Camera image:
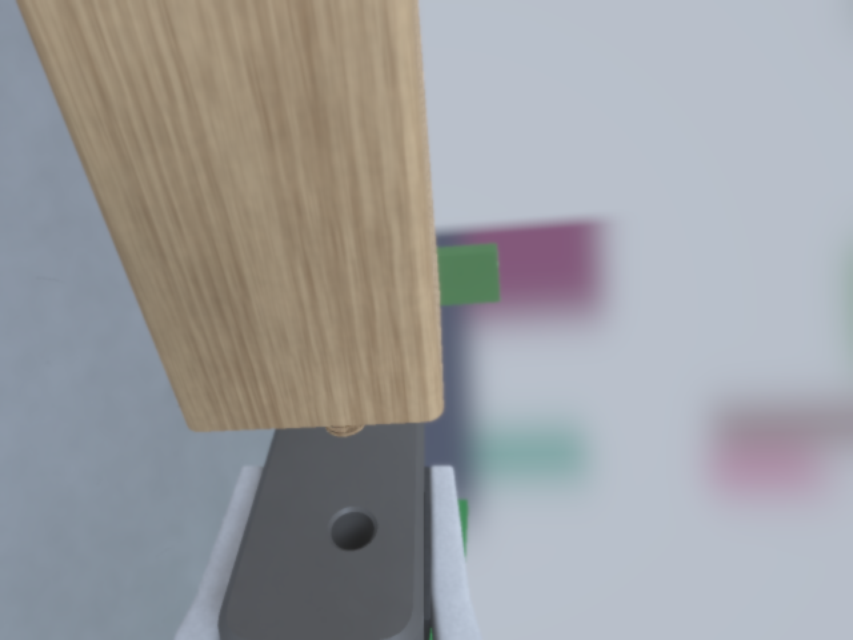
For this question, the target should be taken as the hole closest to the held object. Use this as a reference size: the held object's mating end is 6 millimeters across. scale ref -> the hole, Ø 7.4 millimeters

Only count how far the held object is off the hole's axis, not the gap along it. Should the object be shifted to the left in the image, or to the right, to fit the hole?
It should be shifted to the left.
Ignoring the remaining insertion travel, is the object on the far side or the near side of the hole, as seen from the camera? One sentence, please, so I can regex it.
It is on the near side.
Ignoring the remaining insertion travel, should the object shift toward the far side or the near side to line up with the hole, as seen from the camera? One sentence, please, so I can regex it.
It should shift toward the far side.
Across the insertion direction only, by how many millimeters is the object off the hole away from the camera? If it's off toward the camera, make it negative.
-1.7 mm
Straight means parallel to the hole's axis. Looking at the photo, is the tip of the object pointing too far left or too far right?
It's pointing too far right.
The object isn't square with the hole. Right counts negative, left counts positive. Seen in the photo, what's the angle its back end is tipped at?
3.3°
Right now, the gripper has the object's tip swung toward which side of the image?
Right
